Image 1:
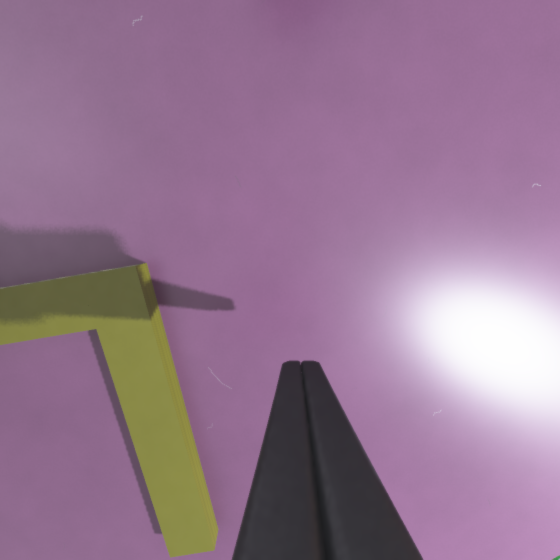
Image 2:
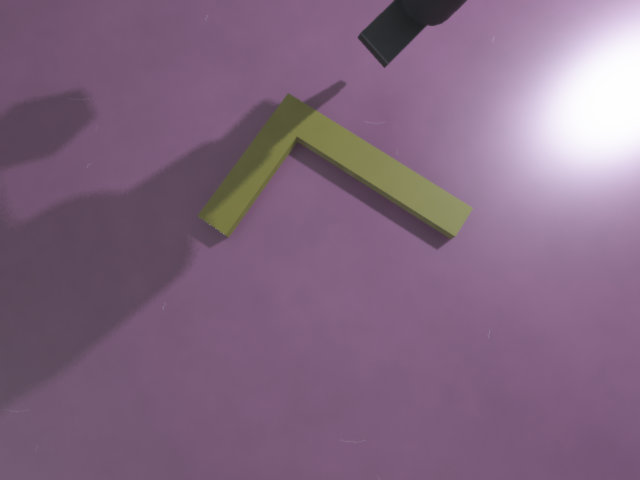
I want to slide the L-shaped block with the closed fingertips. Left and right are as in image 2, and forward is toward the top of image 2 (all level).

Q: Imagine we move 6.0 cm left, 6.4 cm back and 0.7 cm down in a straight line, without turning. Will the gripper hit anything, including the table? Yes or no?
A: No
